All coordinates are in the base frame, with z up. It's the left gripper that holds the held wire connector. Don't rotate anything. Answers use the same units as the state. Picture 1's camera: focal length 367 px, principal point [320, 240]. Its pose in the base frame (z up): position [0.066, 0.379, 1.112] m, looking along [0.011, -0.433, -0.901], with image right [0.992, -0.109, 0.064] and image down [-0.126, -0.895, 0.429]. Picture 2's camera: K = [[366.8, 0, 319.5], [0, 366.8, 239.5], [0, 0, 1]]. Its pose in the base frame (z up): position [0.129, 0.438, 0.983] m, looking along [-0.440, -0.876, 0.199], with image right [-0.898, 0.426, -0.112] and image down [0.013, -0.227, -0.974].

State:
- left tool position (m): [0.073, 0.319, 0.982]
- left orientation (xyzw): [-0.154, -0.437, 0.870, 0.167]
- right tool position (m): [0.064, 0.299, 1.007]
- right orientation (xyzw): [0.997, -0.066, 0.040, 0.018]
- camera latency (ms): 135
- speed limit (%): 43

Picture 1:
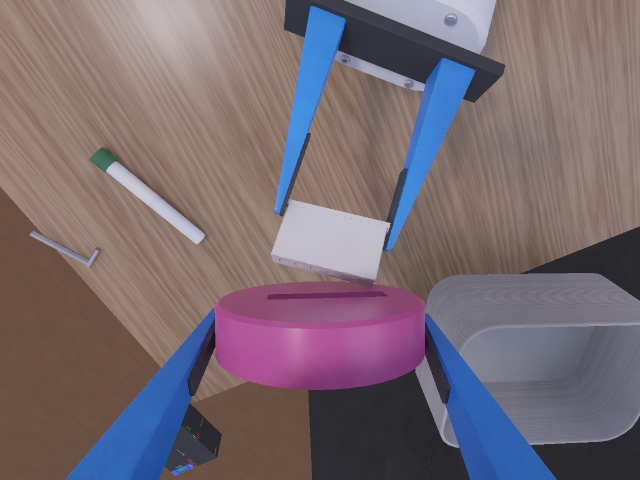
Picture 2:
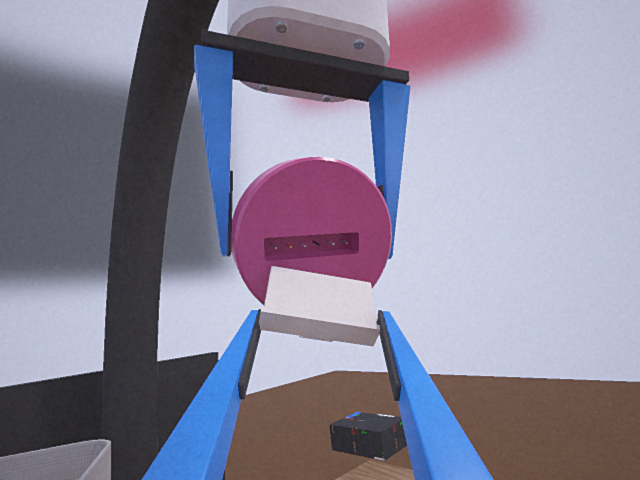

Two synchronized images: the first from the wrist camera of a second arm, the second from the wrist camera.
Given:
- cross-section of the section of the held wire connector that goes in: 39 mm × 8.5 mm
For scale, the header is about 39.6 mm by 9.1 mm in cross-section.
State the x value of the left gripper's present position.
0.073
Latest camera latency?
135 ms
